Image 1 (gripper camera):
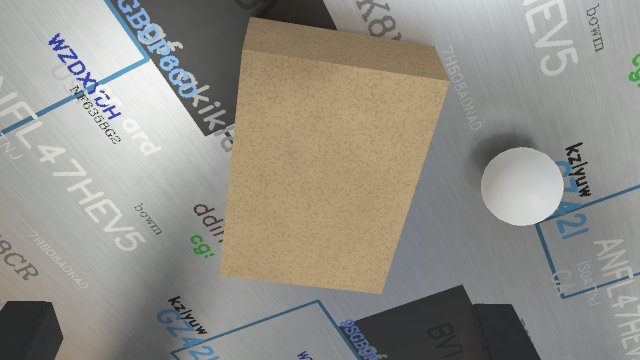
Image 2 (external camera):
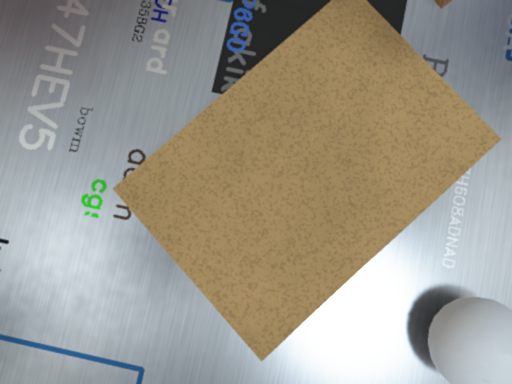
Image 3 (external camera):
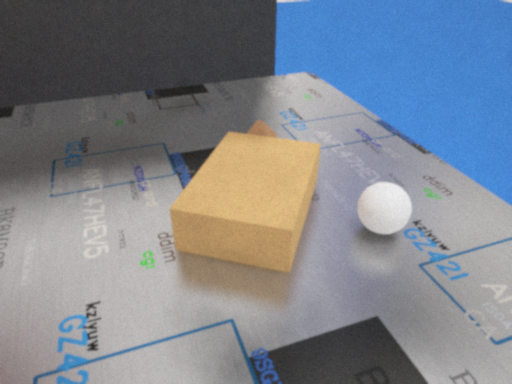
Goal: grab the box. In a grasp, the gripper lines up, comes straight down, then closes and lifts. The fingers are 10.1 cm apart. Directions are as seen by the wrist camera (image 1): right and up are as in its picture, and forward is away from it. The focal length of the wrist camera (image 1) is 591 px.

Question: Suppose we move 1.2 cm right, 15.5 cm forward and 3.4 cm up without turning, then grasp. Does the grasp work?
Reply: Yes.
